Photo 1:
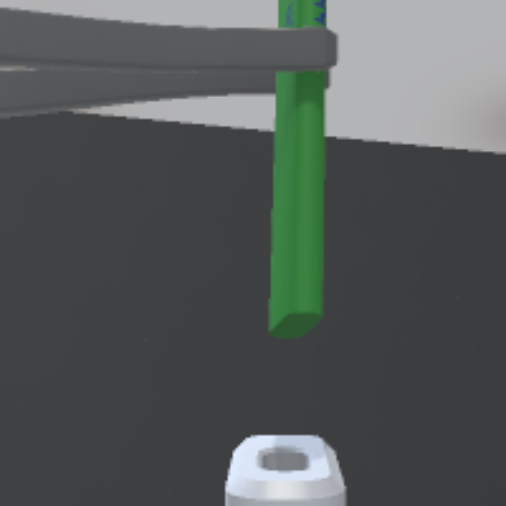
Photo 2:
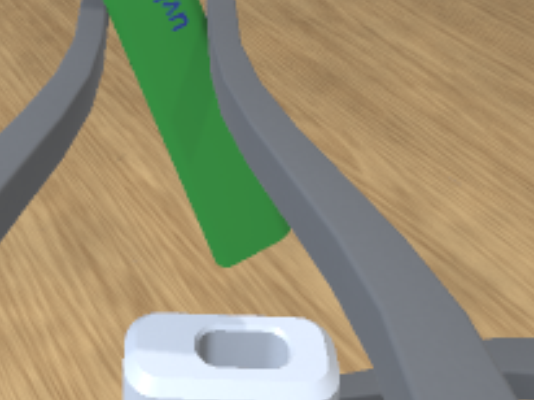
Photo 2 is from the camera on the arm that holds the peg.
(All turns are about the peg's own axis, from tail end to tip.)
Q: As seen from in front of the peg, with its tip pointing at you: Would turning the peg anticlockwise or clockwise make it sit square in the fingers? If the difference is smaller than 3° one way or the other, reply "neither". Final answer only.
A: Anticlockwise
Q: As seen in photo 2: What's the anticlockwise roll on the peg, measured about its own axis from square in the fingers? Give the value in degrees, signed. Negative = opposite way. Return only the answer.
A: 16.0
